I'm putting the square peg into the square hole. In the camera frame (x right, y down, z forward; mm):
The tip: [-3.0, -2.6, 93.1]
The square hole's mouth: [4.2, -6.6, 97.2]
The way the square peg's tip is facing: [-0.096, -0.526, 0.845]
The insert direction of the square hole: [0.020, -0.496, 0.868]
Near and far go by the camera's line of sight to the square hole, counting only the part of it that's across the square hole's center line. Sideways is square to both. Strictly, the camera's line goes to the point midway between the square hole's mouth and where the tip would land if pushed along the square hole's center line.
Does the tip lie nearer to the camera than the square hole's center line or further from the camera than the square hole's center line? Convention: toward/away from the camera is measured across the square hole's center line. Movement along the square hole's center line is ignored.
Further
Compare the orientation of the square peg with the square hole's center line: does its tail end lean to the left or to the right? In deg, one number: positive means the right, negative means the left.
7
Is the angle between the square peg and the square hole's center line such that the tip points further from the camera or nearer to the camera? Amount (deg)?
2 degrees nearer
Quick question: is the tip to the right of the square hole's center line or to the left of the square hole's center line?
Left
